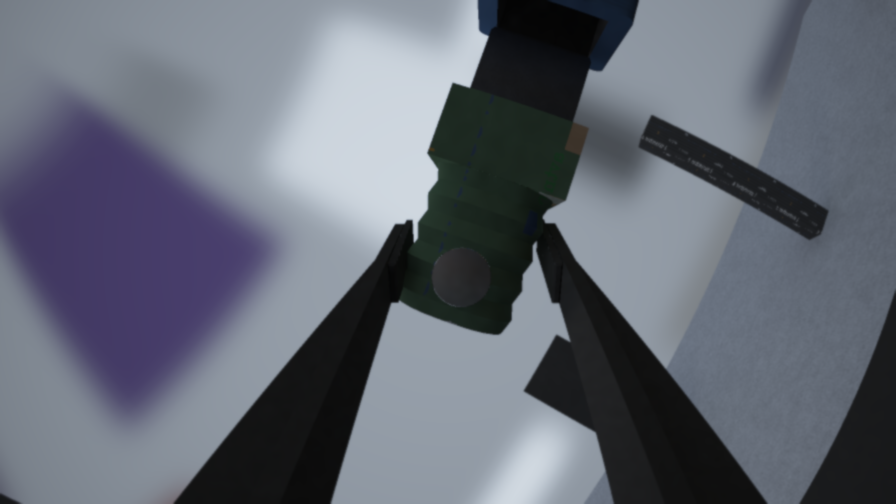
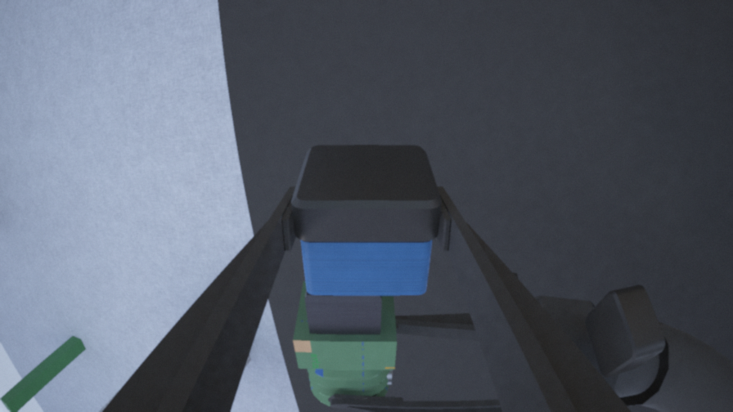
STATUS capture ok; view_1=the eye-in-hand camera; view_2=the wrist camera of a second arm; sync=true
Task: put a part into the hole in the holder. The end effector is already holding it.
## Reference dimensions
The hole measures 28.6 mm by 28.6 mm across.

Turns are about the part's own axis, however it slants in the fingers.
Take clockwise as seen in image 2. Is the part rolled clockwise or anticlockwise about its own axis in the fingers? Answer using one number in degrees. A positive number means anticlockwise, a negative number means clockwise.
-1
